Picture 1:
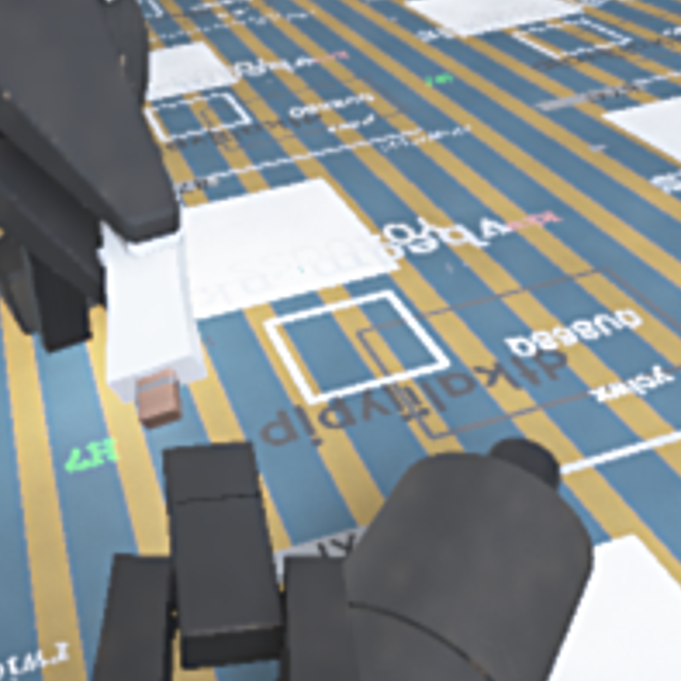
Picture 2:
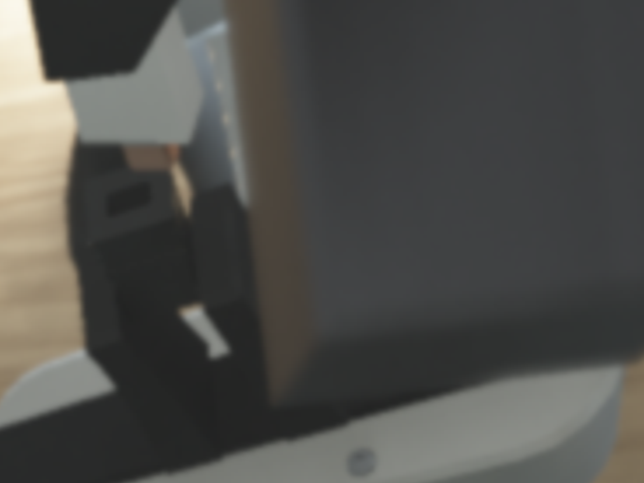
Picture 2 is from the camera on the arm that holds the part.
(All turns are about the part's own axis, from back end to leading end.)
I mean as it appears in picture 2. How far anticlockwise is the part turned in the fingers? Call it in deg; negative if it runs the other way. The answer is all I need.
-22
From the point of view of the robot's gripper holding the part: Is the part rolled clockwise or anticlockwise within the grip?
Clockwise
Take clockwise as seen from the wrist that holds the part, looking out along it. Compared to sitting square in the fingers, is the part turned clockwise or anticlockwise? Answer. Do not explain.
Clockwise
